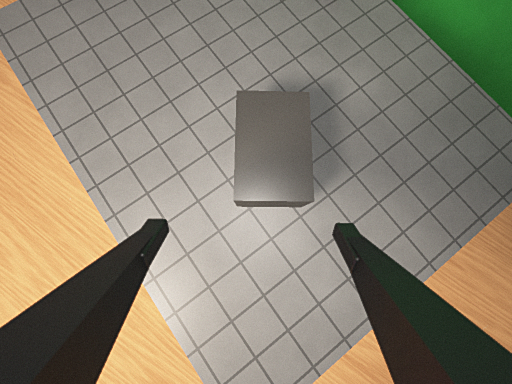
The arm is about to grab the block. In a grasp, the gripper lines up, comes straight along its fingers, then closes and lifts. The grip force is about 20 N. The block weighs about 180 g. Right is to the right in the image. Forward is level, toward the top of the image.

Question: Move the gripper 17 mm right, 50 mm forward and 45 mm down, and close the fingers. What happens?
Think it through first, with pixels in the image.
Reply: Open fingertips: [219, 159] and [327, 162]
Their height above the table: 35 mm
Way in: clear.
The fingers overlap it by 8 mm from their tips.
Width at the pads: 57 mm
Once gripped, the pads press on it head-on.
Weight: about 180 g
Center of mass: [271, 152]
The pads can hold that.
Answer: It's held firmly, and lifts cleanly.

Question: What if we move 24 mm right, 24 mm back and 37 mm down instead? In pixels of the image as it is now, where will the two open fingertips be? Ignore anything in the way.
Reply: [224, 263] and [349, 266]

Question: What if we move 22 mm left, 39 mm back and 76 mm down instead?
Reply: [175, 275] and [274, 277]
